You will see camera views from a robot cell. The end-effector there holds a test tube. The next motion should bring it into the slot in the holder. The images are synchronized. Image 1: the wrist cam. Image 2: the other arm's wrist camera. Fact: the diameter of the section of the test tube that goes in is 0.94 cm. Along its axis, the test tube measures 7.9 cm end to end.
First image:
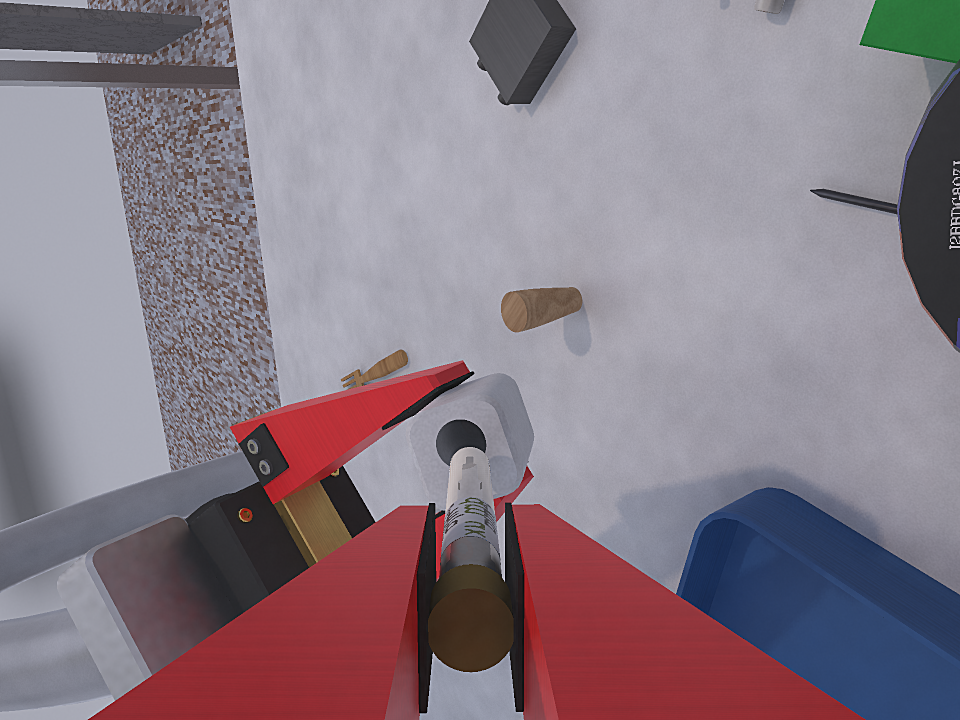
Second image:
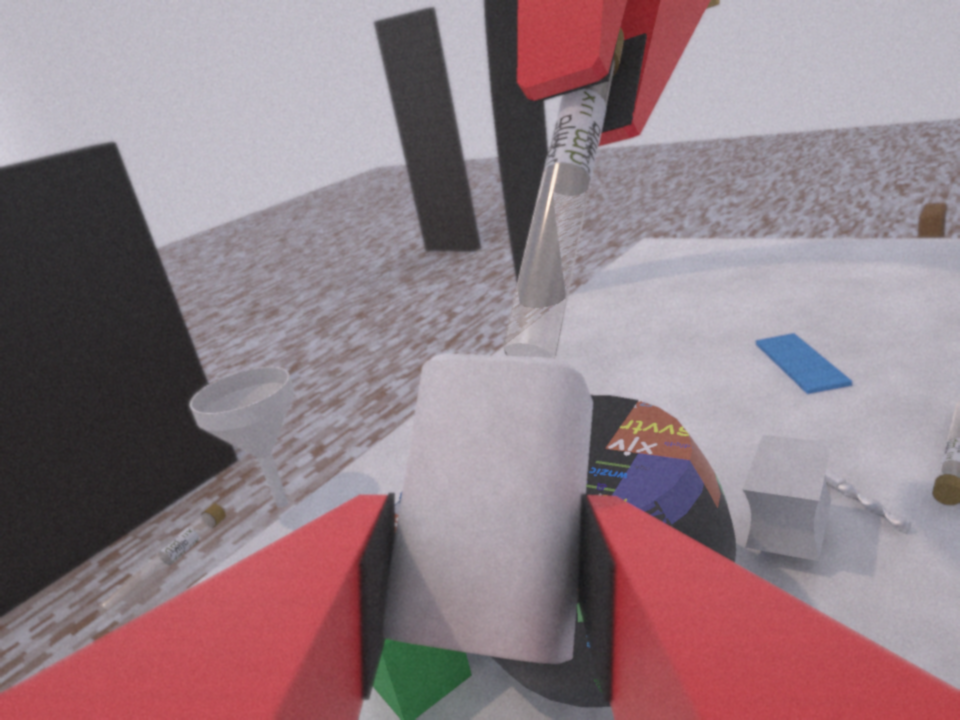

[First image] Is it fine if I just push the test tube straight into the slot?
No. Tilt the test tube's back end 9° to the left, pivoting on its tip. Move the test tube 2.9 mm to the left and 3.8 mm toward the top of the picture. Then slide it straight in.
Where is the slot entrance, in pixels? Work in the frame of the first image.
(461, 444)
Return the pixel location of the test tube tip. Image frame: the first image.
(469, 465)
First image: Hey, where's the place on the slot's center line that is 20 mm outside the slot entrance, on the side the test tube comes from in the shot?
(445, 465)
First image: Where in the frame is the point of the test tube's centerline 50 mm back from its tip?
(470, 544)
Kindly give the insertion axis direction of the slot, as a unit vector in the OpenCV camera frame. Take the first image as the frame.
[0.14, -0.11, 0.98]
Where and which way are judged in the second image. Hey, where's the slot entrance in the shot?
(497, 378)
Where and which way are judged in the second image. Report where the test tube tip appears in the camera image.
(528, 355)
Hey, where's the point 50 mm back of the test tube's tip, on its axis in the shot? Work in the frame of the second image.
(576, 137)
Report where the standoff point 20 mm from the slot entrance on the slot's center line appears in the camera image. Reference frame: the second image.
(510, 271)
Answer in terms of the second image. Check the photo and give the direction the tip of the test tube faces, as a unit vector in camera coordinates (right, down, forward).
[-0.22, 0.88, -0.42]
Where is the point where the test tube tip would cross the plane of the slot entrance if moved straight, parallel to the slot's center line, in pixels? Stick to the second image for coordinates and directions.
(525, 382)
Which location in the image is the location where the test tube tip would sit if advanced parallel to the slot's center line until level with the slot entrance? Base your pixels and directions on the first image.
(472, 460)
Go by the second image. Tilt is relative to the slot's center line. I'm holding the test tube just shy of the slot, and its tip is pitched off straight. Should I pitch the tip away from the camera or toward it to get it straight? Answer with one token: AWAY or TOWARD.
AWAY
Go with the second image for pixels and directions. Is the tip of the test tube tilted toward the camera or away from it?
toward
